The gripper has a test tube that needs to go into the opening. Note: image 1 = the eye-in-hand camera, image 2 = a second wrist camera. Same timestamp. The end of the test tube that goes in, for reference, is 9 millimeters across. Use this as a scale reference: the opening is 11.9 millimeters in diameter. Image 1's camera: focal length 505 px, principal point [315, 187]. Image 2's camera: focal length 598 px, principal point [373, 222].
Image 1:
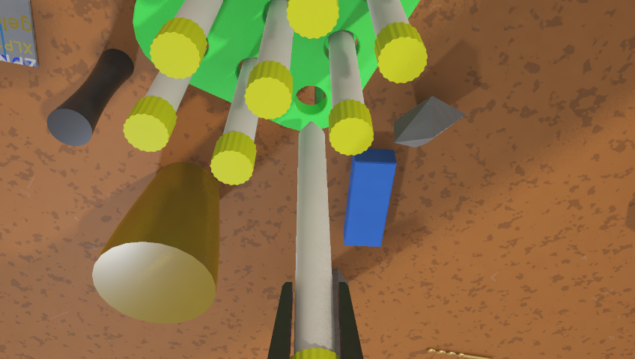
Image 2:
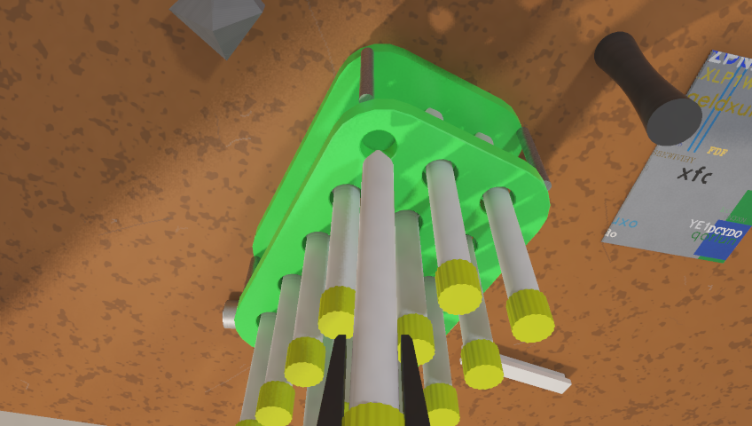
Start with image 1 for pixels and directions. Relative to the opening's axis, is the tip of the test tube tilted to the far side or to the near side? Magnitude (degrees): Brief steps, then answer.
Tip at [311, 124]
50 mm back along its center line: [312, 219]
If it were straight, that would be at [310, 216]
The difference has a component of 3.3 px to the far side
At about 2.71 px/mm, that's 3.3 / 2.71 = 1.2 mm
Its tail end leans asin(1.2 / 50) = 1° that way, so its tip points to the near side
Answer: 1° to the near side

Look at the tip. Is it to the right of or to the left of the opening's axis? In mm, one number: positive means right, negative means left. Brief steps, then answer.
Tip at [311, 124], opening at [310, 100]
Gap along the axis ≈ 10.1 mm
Pushed straight in, it lands at [311, 110]
Its miss has a component of 0.9 px right
Scale that way ≈ 2.71 px/mm
Offset = 0.9 / 2.71 = 0.3 mm
Answer: 0.3

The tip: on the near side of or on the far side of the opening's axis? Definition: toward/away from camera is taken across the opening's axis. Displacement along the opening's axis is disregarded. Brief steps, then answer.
Image 1: tip at [311, 124], opening at [310, 100]
Image 2: tip at [378, 153], opening at [378, 147]
Let g be the gap along the axis, d the offset away from image 1's camera, and s the offset to the right in image 1
s ≈ 0.3 mm
In image 1 it looks 8.1 mm out along the axis: 0.47 g + 0.88 d = 8.1
In image 2 it looks 1.8 mm out along the axis: 0.51 g - 0.86 d - 0.03 s = 1.8
Solving: g = 10.0 mm, d = 3.8 mm
Answer: Far side

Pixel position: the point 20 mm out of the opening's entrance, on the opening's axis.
[310, 129]

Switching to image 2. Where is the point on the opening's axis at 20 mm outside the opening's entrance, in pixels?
[379, 182]

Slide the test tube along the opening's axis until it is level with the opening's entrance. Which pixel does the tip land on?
[377, 136]
